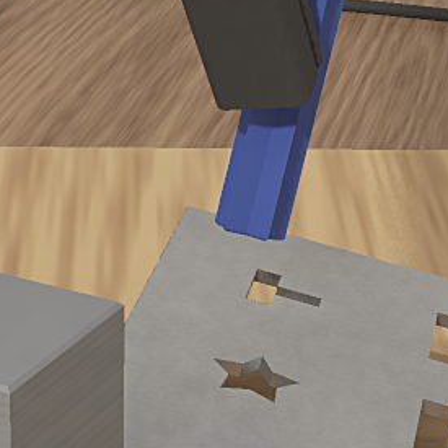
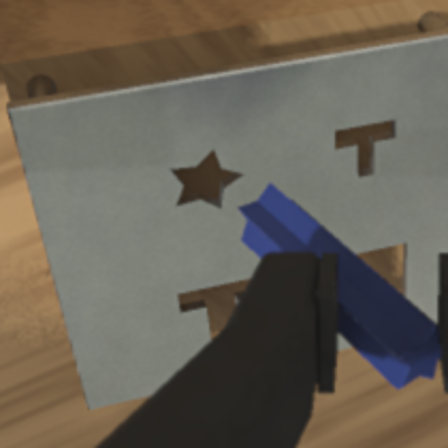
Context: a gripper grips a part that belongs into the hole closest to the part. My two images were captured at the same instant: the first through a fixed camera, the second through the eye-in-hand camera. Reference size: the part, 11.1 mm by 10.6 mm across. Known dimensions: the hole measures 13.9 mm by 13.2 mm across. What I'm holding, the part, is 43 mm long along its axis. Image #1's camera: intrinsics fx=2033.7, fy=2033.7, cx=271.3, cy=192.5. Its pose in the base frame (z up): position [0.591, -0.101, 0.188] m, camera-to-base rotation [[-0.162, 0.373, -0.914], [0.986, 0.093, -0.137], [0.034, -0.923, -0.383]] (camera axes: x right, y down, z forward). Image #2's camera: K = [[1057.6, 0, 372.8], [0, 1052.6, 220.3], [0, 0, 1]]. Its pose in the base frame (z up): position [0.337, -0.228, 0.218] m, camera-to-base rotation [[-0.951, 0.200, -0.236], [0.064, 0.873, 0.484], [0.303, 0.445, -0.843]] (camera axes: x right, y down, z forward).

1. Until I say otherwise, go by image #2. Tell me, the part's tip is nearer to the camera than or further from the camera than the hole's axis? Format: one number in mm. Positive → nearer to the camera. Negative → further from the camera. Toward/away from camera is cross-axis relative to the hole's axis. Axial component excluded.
5
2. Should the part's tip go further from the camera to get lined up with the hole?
Yes
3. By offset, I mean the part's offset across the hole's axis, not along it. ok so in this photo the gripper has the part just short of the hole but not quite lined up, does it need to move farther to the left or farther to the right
farther to the left
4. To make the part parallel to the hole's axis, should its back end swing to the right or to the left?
Left
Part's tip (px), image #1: (247, 233)
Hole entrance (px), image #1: (254, 377)
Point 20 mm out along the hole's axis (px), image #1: (283, 262)
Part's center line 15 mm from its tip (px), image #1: (271, 137)
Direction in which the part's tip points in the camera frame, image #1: [-0.24, 0.97, 0.08]
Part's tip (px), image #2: (262, 212)
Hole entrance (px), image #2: (205, 181)
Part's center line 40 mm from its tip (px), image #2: (412, 348)
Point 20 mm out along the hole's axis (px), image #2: (228, 250)
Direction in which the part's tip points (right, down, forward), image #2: [-0.60, -0.49, 0.63]
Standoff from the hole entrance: 20 mm
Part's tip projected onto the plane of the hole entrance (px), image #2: (236, 145)
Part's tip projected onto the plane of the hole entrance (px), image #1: (219, 346)
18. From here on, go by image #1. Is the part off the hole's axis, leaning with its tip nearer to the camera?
Yes
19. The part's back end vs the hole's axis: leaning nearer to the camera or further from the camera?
Further
